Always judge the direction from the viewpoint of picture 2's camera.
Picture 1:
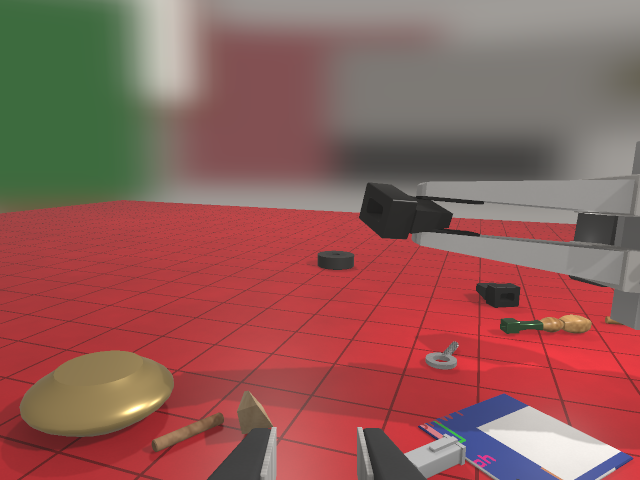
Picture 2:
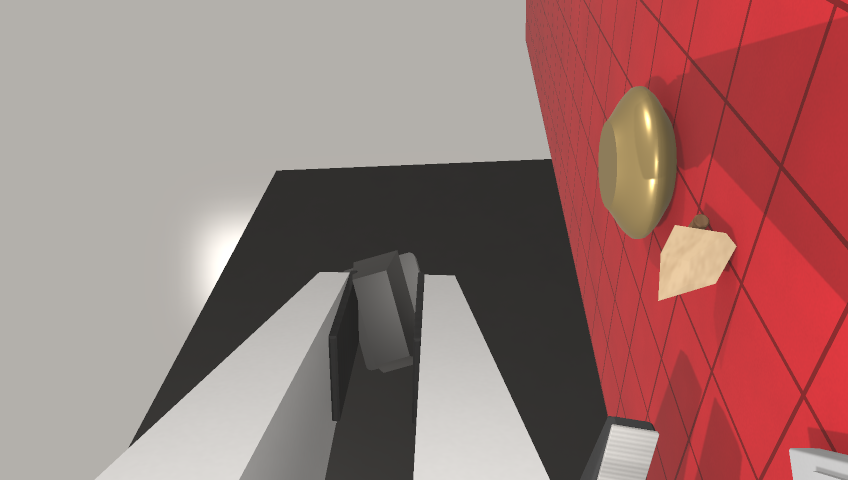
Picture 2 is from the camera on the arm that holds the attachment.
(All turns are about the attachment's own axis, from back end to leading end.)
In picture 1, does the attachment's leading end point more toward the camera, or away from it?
toward

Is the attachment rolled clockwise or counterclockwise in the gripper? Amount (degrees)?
counterclockwise, 17°

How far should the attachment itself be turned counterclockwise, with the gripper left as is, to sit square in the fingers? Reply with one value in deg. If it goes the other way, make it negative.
-17

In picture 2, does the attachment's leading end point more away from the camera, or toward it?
away
